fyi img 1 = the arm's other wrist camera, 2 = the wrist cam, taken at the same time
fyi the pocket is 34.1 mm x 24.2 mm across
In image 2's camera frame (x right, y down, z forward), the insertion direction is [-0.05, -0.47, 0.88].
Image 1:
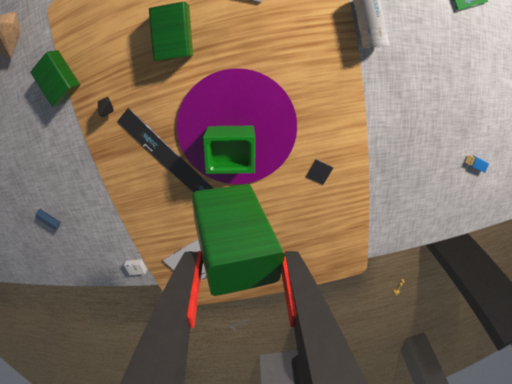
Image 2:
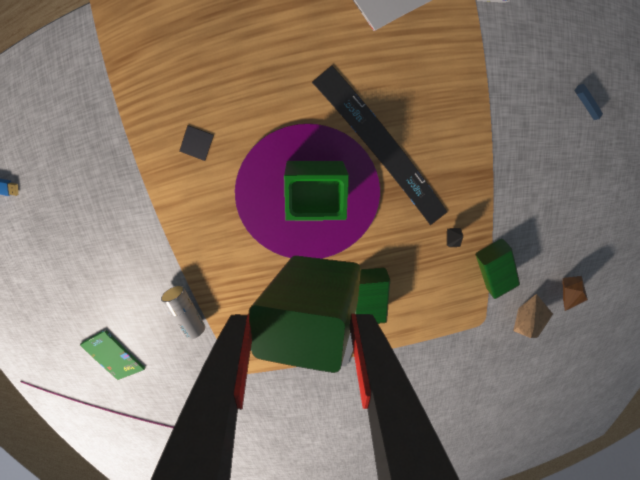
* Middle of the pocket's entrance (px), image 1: (229, 155)
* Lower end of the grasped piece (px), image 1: (222, 204)
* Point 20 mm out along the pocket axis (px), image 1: (228, 164)
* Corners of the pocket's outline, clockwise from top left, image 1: (209, 142), (249, 142), (249, 168), (210, 168)
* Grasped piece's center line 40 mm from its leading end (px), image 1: (241, 259)
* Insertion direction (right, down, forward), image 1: [-0.05, -0.47, 0.88]
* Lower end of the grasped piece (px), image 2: (323, 281)
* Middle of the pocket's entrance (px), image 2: (316, 198)
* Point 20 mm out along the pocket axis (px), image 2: (317, 209)
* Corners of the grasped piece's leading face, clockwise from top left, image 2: (289, 254), (361, 262), (357, 308), (289, 298)
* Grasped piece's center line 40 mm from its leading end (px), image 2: (301, 326)
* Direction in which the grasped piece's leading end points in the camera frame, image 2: [0.21, -0.30, 0.93]
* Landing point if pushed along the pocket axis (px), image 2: (316, 206)
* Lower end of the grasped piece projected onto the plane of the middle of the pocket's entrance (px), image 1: (229, 149)

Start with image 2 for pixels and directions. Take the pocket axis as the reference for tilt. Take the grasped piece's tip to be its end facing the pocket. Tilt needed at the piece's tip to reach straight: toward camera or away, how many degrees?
Toward, 12°

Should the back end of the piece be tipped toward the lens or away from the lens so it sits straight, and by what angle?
Away from the lens, 12°

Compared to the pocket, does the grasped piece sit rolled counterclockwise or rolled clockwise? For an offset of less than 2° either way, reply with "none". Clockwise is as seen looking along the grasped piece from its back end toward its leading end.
none

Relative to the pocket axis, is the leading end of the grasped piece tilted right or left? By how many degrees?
Right, 14°

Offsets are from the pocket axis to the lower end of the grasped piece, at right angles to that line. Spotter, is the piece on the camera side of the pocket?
No

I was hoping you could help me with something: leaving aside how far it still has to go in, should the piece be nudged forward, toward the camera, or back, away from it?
forward

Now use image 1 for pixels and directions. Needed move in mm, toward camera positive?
-5.9 mm

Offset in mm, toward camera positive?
5.9 mm
